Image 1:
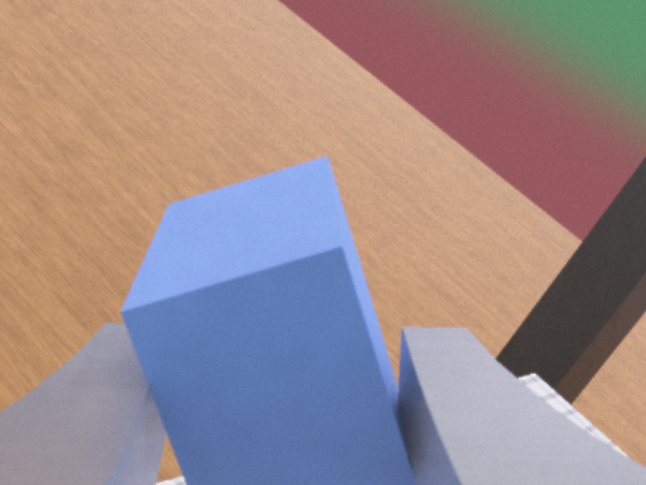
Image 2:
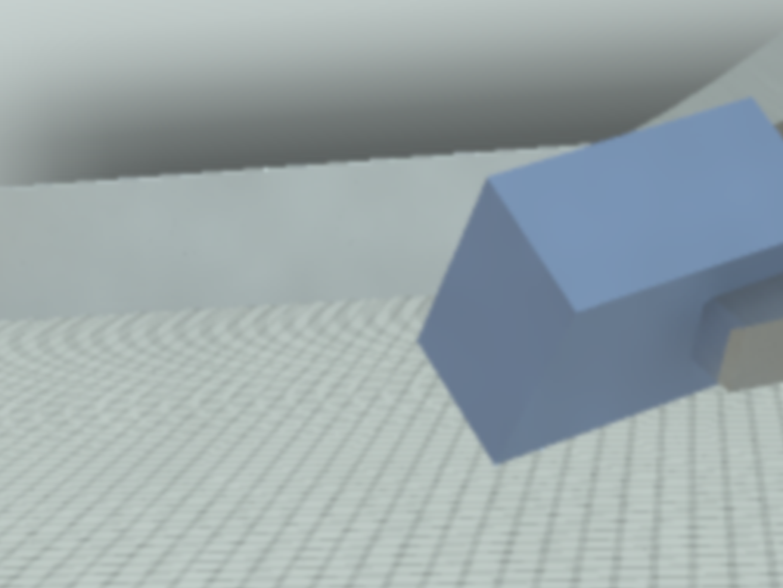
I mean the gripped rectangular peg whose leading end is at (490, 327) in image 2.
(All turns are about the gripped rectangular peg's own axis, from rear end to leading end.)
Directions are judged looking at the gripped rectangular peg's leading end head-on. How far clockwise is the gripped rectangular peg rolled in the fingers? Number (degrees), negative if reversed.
18
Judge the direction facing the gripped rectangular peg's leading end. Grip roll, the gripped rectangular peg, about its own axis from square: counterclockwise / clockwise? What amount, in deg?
18° clockwise
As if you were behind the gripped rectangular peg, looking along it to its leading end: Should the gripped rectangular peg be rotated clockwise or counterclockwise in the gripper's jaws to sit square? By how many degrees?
18° clockwise
